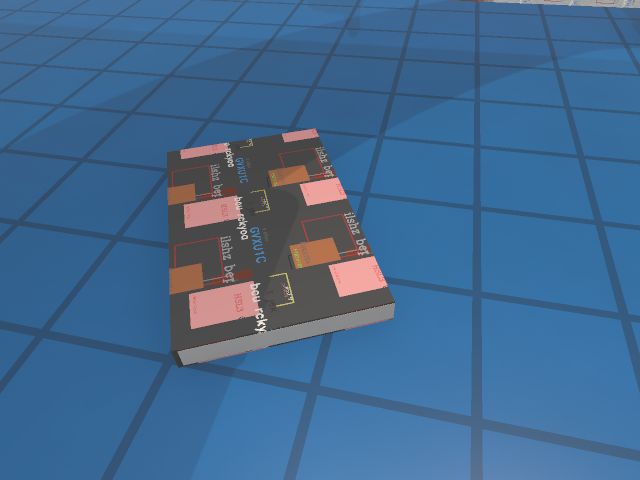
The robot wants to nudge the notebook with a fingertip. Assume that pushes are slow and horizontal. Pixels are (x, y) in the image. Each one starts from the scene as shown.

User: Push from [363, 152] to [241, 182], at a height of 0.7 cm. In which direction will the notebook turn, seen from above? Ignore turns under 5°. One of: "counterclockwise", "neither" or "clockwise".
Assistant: counterclockwise

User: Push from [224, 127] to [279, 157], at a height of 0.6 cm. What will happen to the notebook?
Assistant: It slides, and turns clockwise by about 10° (seen from above).

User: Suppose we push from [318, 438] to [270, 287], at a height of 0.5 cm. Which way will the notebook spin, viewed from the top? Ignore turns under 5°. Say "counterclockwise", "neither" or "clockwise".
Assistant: neither

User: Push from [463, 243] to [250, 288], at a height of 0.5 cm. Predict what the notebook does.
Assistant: It slides, and turns clockwise by about 35° (seen from above).

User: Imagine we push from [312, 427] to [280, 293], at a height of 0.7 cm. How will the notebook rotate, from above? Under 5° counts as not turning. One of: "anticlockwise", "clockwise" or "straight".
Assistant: straight

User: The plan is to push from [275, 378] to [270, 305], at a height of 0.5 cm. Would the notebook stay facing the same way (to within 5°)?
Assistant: Yes.
